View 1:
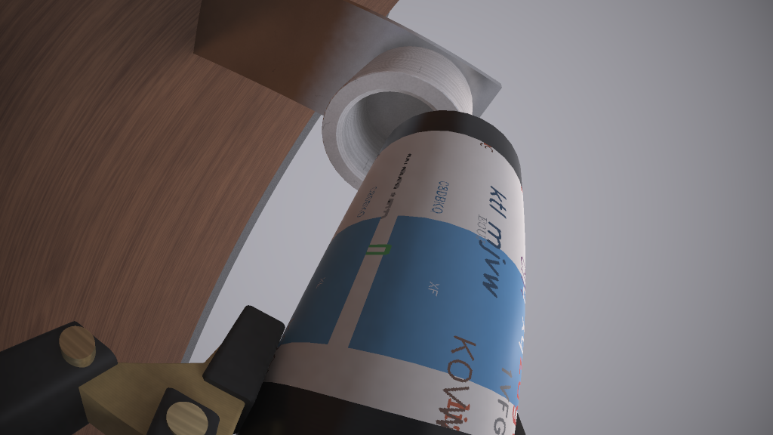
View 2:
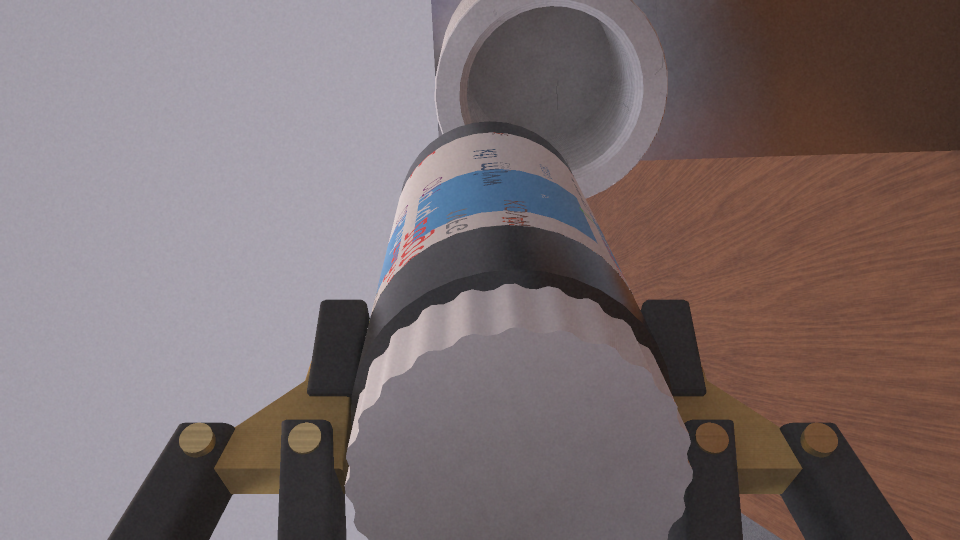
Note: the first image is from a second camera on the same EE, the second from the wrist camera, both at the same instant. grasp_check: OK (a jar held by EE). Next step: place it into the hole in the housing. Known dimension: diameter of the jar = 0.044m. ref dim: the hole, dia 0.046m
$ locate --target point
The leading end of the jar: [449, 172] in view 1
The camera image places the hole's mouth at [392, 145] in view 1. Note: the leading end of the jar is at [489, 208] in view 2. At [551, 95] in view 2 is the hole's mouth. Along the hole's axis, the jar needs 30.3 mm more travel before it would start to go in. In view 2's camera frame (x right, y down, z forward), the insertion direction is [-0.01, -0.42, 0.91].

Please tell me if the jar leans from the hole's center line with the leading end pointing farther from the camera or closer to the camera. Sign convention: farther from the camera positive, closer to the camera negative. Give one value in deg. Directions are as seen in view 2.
+2

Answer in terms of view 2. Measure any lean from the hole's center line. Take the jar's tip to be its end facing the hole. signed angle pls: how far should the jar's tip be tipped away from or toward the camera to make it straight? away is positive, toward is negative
-2°

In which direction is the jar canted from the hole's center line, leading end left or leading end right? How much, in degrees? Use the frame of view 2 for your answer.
1° left

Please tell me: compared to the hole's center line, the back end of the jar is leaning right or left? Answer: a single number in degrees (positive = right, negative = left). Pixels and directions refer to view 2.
+1

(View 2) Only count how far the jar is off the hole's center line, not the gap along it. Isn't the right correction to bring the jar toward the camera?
Yes
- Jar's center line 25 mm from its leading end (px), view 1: [437, 228]
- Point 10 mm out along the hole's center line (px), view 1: [386, 157]
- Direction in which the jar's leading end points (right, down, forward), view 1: [0.27, -0.67, 0.69]
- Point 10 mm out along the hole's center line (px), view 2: [554, 104]
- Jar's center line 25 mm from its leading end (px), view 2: [493, 243]
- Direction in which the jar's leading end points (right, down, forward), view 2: [-0.03, -0.38, 0.92]
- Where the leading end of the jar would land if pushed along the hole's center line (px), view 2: [487, 170]
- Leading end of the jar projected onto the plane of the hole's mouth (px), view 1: [456, 130]
